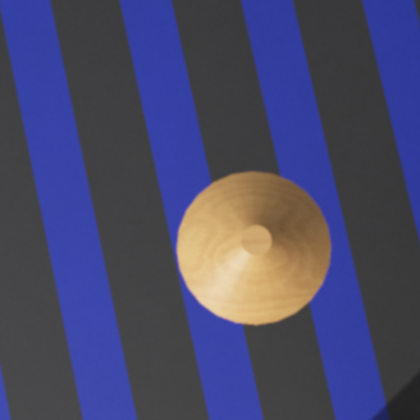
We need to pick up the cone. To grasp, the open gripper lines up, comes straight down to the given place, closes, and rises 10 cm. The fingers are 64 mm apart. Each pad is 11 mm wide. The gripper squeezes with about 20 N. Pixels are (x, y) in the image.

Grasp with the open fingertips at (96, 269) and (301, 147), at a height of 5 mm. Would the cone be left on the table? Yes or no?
Yes
